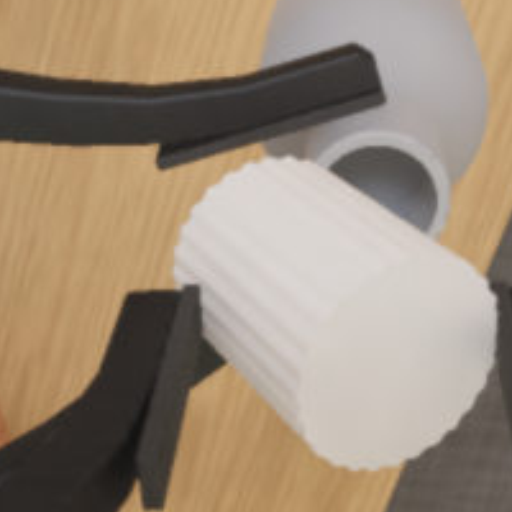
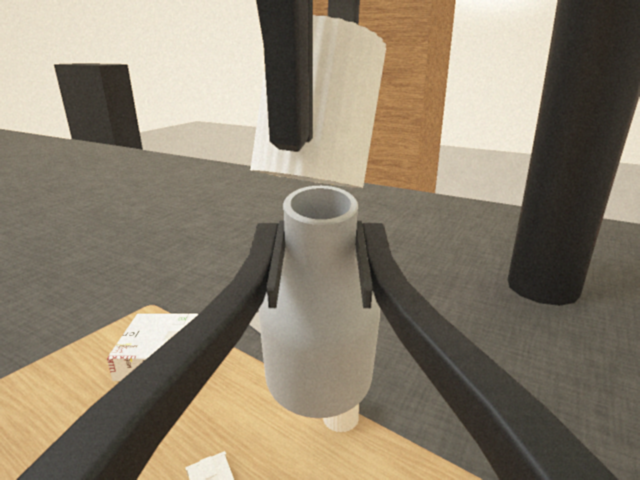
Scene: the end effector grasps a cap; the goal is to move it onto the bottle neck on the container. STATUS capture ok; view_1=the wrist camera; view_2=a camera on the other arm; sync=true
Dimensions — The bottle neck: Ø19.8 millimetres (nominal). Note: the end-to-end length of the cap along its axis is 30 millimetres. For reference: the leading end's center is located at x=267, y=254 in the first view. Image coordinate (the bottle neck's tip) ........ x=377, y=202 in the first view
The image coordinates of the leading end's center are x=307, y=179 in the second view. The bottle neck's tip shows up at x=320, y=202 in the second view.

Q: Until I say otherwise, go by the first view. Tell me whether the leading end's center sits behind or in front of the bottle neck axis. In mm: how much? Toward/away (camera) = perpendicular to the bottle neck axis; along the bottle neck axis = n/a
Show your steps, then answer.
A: The first view: leading end at x=267, y=254, bottle neck at x=377, y=202
The second view: leading end at x=307, y=179, bottle neck at x=320, y=202
Let g be the gap along the axis, d the offset away from the first view's camera, and s the offset to the right in the first view
s ≈ -13.7 mm
In the first view it looks 5.5 mm out along the axis: 0.41 g + 0.91 d + 0.1 s = 5.5
In the second view it looks 5.2 mm out along the axis: 0.86 g - 0.16 d + 0.49 s = 5.2
Solving: g = 14.1 mm, d = 1.2 mm
So: 1.2 mm behind

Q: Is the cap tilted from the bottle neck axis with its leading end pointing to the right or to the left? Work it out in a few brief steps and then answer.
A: Leading end at x=267, y=254
20 mm back along its center line: x=352, y=325
If it were straight, that would be at x=255, y=338
The difference has a component of 96.2 px to the right
At about 9.29 px/mm, that's 96.2 / 9.29 = 10.4 mm
Its rear end leans asin(10.4 / 20) = 31° that way, so its leading end points to the left
So: left
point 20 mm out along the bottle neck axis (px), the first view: x=380, y=272
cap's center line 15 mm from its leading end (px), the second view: x=317, y=110
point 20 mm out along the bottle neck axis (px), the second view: x=321, y=130
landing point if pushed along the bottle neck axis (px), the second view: x=307, y=231
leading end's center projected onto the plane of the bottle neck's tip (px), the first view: x=274, y=206

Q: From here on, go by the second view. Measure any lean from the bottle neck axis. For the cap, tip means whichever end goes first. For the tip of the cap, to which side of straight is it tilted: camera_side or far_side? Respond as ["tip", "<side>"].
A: ["tip", "camera_side"]

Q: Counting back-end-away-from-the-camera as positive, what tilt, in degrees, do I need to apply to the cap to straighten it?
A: -30 degrees
